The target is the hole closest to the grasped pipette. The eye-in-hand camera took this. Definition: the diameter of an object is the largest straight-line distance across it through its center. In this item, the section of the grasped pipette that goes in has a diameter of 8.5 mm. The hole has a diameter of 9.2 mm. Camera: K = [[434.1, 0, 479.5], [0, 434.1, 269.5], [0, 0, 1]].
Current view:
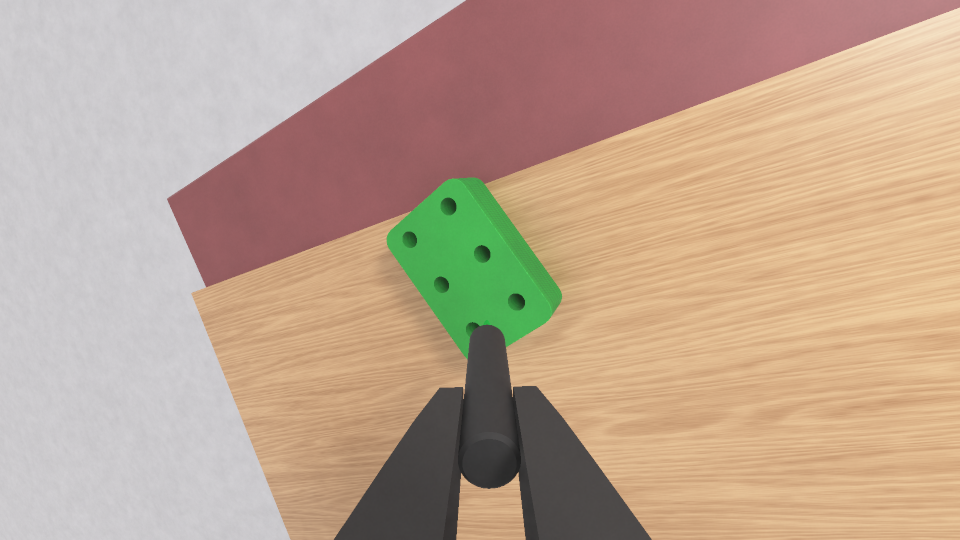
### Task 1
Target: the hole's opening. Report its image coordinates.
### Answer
[516, 302]
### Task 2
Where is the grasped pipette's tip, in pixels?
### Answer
[486, 321]
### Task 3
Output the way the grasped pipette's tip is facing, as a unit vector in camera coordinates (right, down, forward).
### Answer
[0.01, -0.19, 0.98]
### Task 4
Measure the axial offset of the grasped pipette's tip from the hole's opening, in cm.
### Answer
3.7 cm
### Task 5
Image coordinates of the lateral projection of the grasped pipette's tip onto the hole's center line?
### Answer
[491, 326]
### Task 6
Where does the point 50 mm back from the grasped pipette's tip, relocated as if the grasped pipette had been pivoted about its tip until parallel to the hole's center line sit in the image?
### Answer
[433, 371]
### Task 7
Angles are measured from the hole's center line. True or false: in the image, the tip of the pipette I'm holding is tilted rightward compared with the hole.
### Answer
False
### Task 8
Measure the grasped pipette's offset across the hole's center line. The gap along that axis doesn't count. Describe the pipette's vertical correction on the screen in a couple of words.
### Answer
Move it down
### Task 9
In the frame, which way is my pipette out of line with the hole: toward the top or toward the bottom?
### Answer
top
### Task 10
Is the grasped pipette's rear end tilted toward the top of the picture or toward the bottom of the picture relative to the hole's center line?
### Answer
up
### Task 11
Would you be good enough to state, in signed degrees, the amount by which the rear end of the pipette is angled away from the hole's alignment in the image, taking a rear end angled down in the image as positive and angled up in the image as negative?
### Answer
-3°
